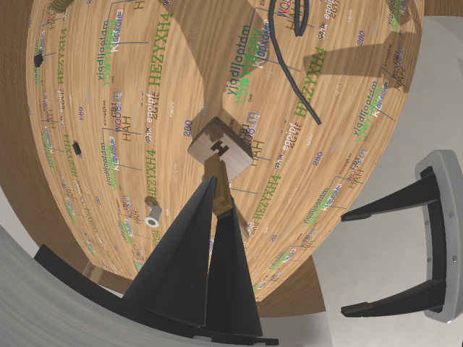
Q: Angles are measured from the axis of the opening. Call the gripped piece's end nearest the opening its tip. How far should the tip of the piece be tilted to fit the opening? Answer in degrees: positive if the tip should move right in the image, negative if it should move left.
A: +8.4°
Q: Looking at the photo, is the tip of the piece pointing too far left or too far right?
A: It's pointing too far left.
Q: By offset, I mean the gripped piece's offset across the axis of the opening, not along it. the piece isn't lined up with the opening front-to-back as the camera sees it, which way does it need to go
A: forward, toward the camera
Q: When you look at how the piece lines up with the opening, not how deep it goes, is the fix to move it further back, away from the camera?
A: No
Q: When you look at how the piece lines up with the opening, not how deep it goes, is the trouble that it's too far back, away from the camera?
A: Yes
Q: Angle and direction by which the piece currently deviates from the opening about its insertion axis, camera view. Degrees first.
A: 11.2° clockwise
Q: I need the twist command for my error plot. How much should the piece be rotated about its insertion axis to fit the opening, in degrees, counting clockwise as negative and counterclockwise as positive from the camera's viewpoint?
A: 11.2°
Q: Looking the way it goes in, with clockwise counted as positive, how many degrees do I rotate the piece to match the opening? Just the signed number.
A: -11.2
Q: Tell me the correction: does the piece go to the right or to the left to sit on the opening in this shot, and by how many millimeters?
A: To the right, 2 millimeters
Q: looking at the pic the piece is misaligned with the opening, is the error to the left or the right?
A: to the left
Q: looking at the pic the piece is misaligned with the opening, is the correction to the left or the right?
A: to the right
